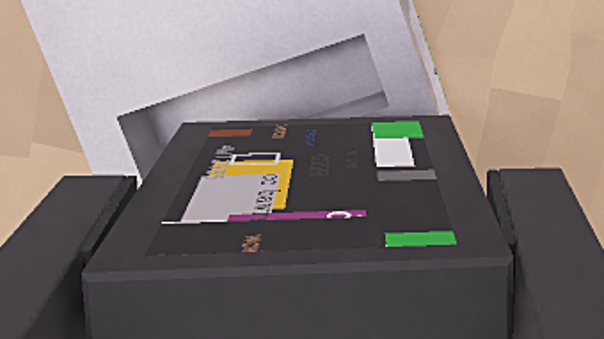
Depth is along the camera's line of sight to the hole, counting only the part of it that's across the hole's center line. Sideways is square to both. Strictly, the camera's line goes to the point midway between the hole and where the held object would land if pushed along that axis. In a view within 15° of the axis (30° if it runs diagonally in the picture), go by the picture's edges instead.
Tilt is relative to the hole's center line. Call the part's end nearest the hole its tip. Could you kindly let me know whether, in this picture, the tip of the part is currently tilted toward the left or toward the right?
The tip is tilted toward the left.
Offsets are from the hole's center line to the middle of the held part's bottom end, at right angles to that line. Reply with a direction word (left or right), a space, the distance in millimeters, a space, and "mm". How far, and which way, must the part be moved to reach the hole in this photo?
left 14.6 mm
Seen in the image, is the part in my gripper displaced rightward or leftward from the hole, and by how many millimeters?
Rightward, 14.6 mm
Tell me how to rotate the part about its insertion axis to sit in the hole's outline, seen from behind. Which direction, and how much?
Counterclockwise, 18 degrees
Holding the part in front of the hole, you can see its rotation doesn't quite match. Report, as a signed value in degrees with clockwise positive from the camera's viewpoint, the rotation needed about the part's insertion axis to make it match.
-18 degrees
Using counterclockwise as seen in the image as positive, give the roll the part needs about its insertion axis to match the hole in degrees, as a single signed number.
18
